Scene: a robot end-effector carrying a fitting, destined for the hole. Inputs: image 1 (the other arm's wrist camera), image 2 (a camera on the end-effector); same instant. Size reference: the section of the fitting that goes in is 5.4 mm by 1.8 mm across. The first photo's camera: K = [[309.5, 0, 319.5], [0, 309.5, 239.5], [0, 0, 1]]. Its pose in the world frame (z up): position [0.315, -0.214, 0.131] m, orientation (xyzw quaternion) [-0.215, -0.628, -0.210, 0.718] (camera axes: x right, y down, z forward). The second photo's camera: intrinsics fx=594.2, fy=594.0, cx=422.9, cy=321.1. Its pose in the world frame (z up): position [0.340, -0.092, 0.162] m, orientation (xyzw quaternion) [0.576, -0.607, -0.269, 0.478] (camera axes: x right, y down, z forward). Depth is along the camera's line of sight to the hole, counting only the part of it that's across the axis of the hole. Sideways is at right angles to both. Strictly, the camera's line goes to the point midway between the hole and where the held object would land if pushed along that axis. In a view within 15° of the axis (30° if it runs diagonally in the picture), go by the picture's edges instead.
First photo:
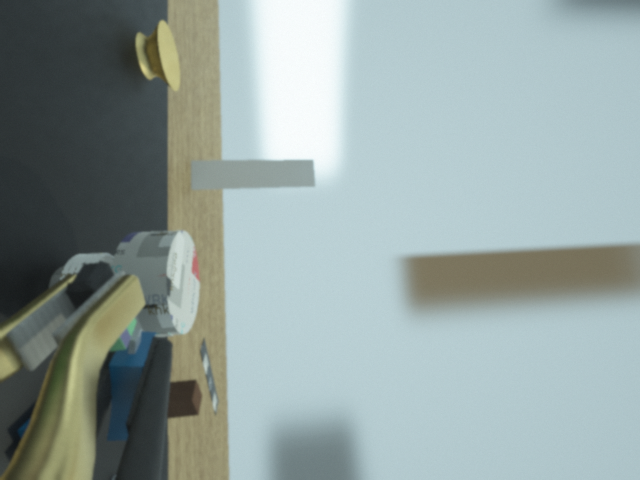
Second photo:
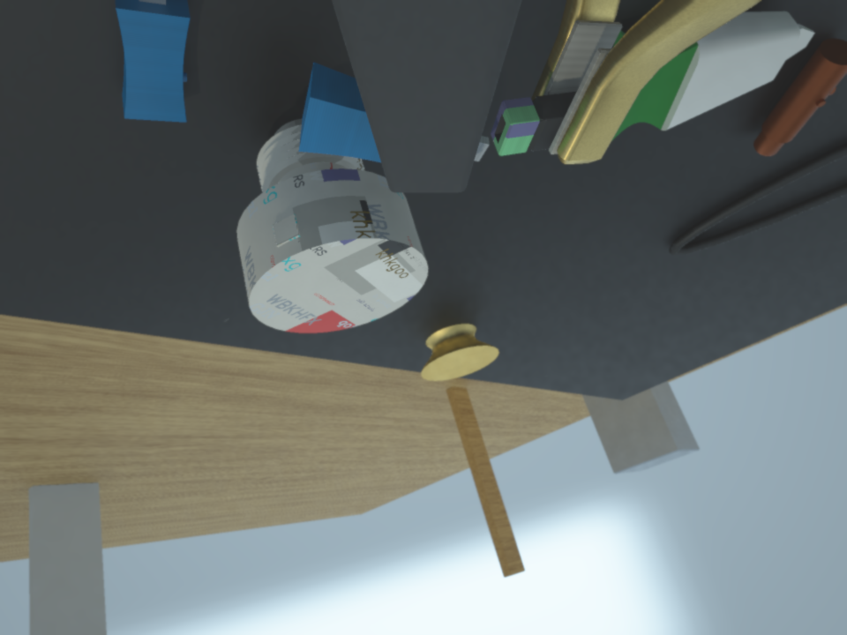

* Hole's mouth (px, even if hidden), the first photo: (120, 336)
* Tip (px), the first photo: (135, 334)
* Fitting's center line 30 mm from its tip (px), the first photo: (130, 406)
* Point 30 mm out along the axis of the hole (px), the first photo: (150, 394)
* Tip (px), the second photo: (483, 149)
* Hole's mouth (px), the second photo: (499, 129)
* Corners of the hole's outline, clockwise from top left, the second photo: (501, 113), (505, 123), (498, 144), (494, 134)
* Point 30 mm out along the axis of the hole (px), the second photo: (353, 148)
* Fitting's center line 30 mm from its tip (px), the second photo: (338, 116)
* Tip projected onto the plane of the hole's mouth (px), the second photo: (499, 147)
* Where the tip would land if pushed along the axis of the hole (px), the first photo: (131, 326)
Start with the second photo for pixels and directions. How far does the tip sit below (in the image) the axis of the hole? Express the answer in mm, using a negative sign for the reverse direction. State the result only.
+3.6
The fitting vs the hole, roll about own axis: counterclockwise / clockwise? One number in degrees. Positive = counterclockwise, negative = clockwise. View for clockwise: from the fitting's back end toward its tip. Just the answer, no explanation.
+0.4
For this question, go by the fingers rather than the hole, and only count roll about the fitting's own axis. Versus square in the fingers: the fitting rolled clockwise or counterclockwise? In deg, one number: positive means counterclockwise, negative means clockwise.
0.0
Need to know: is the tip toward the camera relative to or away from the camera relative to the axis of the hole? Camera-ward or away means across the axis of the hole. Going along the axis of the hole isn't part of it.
Away
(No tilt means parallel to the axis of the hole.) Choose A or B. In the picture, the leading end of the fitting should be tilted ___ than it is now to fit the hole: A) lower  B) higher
B
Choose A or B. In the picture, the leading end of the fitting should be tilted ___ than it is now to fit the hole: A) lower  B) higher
B
